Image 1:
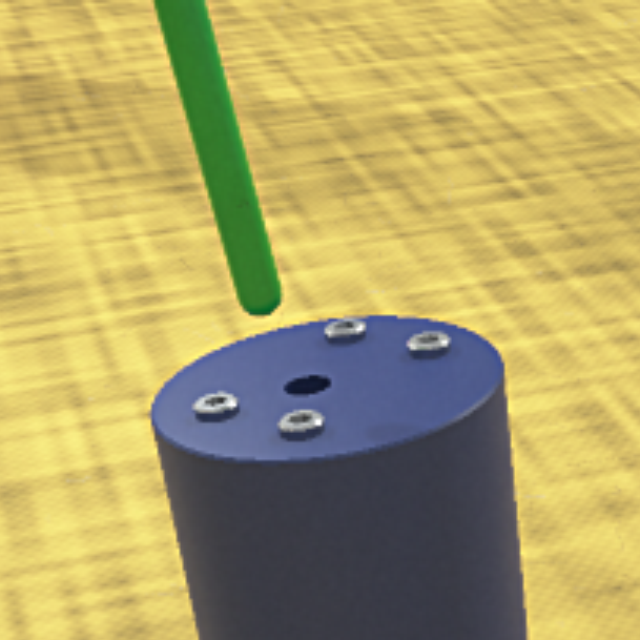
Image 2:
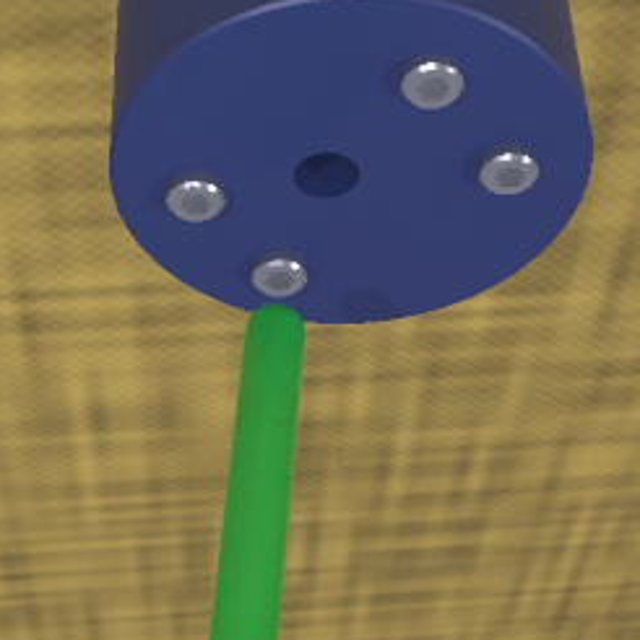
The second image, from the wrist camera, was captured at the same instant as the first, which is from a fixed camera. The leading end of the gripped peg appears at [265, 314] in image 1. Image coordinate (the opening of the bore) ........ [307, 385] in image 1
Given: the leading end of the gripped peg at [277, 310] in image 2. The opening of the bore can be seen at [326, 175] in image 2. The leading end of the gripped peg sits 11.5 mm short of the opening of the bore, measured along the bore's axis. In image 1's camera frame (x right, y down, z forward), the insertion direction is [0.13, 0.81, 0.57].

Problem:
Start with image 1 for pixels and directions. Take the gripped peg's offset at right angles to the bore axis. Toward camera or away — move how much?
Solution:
6 mm away from the camera.
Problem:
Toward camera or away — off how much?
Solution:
6 mm toward the camera.
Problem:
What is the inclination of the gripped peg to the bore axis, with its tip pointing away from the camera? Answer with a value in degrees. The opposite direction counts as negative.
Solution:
1
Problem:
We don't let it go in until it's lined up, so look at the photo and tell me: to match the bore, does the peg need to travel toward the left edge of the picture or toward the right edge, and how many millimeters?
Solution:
Toward the right edge, 3 mm
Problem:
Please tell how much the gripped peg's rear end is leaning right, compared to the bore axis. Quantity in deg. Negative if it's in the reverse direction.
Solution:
-6
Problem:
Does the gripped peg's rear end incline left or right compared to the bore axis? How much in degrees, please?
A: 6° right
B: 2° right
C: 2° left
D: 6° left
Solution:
D
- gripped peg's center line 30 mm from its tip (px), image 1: [190, 43]
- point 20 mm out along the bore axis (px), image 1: [281, 220]
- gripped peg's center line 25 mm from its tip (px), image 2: [251, 559]
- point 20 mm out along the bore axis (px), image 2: [335, 354]
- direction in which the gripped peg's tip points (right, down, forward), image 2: [0.08, -0.78, 0.62]
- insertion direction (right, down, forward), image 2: [-0.02, -0.78, 0.63]
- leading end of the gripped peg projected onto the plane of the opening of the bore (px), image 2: [275, 212]
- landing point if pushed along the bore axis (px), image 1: [281, 408]
